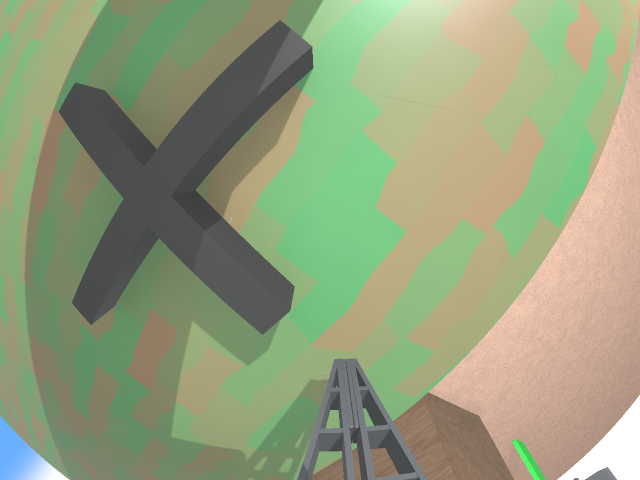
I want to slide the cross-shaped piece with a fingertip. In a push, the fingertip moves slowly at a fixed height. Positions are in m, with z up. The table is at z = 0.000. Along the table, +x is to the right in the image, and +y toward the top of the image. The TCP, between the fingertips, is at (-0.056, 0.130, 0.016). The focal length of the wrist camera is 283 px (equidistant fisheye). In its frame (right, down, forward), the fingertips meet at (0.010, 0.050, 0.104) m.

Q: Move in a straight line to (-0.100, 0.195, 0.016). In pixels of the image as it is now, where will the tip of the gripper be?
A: (214, 201)

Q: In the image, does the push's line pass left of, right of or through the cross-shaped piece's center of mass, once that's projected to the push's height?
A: Right of it

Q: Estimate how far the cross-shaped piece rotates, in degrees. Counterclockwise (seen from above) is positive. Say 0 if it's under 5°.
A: 15

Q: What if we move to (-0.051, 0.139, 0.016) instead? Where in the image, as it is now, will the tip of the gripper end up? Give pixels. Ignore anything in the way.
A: (361, 350)
